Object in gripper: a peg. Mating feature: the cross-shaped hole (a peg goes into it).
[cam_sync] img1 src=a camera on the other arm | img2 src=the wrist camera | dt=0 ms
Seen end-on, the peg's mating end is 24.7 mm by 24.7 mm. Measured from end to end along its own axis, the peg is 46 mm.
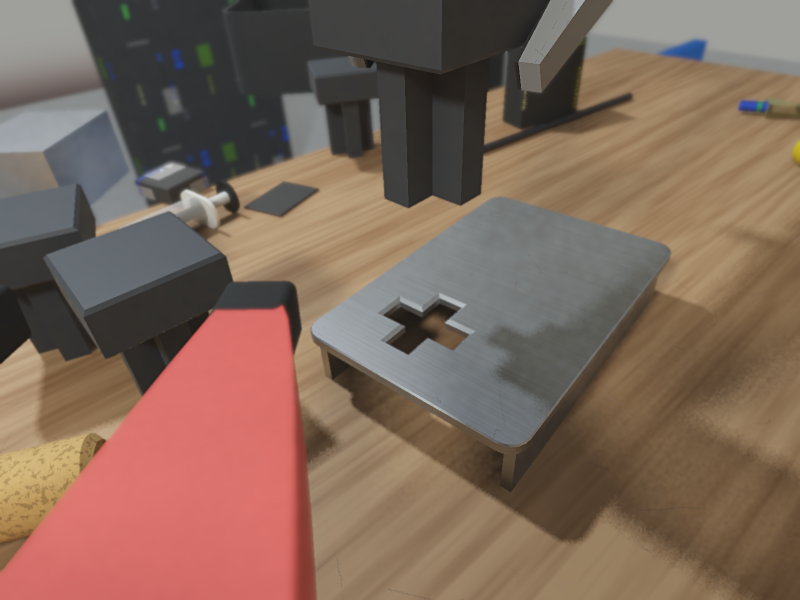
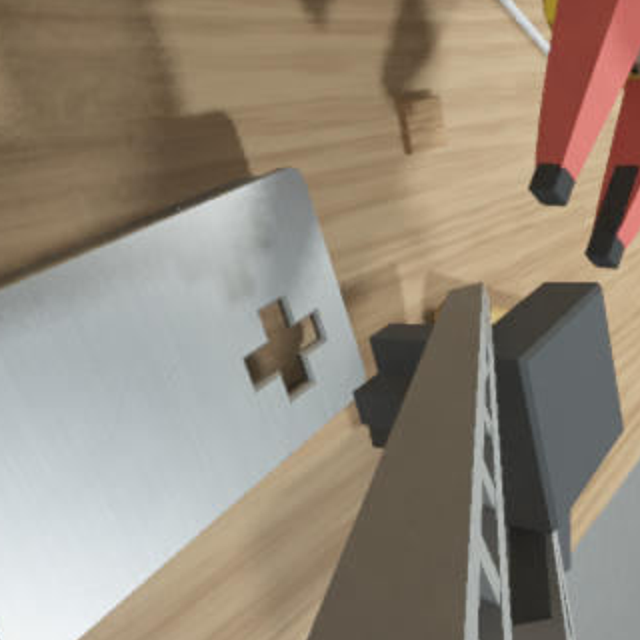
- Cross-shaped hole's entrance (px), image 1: (425, 321)
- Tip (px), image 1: (430, 185)
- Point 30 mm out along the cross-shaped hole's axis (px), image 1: (422, 228)
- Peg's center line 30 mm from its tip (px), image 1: (430, 54)
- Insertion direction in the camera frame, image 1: [0.05, 0.79, 0.61]
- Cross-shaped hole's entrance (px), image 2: (287, 348)
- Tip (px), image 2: (392, 380)
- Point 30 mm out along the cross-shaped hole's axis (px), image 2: (377, 356)
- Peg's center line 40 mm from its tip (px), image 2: (551, 397)
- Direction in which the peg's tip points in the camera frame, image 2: [-0.85, 0.00, 0.53]
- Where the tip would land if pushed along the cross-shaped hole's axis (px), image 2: (273, 367)
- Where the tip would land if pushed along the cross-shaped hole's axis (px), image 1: (432, 308)
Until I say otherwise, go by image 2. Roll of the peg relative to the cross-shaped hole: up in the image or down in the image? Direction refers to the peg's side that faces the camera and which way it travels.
Up
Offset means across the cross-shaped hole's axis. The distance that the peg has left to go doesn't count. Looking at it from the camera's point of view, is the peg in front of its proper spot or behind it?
front
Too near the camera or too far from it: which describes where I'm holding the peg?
Too near the camera.
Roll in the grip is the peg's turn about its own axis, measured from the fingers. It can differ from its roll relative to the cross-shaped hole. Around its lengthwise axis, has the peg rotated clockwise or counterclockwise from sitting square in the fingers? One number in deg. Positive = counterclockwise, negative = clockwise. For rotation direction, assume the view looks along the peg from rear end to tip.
-11
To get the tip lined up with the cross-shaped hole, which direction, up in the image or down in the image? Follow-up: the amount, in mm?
Up, 5 mm
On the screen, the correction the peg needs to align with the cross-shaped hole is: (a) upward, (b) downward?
(a) upward
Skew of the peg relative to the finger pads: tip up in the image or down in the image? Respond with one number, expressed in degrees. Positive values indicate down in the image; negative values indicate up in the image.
0
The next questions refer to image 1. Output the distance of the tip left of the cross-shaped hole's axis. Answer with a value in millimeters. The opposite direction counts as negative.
-2
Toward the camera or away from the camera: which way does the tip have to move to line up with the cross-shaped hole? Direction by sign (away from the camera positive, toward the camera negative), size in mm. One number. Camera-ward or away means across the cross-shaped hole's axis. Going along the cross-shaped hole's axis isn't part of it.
-6
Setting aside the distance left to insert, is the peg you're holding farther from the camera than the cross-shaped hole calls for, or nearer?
Farther
